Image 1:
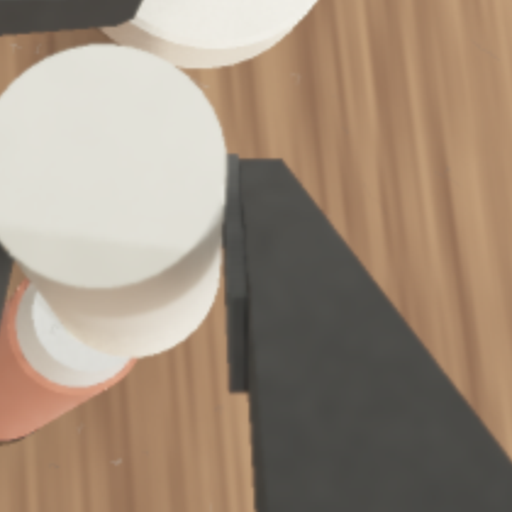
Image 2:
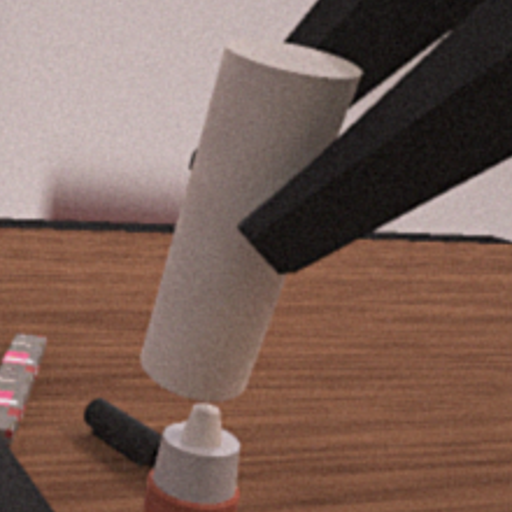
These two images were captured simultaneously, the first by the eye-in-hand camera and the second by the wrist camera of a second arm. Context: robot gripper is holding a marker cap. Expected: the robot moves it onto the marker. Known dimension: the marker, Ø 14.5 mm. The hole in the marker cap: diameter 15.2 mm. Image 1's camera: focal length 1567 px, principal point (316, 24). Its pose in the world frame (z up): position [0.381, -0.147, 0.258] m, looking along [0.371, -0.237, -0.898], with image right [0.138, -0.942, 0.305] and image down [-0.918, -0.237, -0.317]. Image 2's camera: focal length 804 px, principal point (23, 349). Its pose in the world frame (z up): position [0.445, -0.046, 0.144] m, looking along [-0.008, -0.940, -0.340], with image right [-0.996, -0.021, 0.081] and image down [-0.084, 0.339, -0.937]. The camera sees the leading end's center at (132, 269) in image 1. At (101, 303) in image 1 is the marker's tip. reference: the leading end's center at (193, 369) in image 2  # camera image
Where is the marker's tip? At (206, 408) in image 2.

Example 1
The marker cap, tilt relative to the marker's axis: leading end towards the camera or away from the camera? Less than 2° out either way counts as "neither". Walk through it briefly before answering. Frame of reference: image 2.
If it were straight, the marker cap would be seen about 70° from end-on
It's seen about 58° from end-on
Its back end leans 70 - 58 = 12° towards the camera, so its leading end points away from the camera
=> Away
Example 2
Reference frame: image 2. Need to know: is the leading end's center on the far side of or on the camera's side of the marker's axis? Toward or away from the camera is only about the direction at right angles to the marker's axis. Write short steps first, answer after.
Image 2: leading end at (193, 369), marker at (206, 408)
Image 1: leading end at (132, 269), marker at (101, 303)
Let g be the gap along the axis, d the offset away from image 2's camera, and s the offset to the right in image 2
s ≈ -3.3 mm
In image 2 it looks 6.1 mm out along the axis: 0.92 g + 0.38 d = 6.1
In image 1 it looks -0.6 mm across the axis (down is positive): 0.91 d + 0.41 s = -0.6
Solving: g = 6.3 mm, d = 0.8 mm
=> Far side
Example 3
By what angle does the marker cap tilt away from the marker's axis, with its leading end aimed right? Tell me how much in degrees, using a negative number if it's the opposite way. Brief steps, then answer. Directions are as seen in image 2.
Leading end at (193, 369)
50 mm back along its center line: (288, 71)
If it were straight, that would be at (244, 57)
The difference has a component of 44.7 px right
At about 7.25 px/mm, that's 44.7 / 7.25 = 6.2 mm
Its back end leans asin(6.2 / 50) = 7° that way, so its leading end points left
=> -7
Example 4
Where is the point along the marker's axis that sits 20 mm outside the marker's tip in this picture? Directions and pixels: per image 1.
(139, 271)
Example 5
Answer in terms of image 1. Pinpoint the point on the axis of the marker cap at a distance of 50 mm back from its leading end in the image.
(103, 169)
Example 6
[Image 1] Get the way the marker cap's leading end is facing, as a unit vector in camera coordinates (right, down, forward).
[-0.07, 0.30, 0.95]
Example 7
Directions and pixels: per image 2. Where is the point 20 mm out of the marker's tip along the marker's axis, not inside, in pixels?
(226, 296)
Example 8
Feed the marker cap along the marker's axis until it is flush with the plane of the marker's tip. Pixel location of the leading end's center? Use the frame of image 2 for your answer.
(187, 403)
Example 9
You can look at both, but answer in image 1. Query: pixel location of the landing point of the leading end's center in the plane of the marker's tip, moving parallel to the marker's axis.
(121, 279)
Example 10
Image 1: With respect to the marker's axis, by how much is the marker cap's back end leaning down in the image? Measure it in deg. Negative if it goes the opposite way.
2
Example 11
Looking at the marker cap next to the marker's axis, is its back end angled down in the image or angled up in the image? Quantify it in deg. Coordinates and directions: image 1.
Down, 2°
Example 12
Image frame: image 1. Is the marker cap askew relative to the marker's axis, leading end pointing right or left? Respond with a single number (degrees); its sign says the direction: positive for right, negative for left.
14
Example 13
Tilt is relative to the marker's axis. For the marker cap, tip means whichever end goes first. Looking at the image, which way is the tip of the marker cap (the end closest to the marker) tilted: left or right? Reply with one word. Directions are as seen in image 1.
right
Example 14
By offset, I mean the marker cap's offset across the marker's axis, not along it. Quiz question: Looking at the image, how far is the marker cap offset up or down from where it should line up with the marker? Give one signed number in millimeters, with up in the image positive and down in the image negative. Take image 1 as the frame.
+2.7 mm
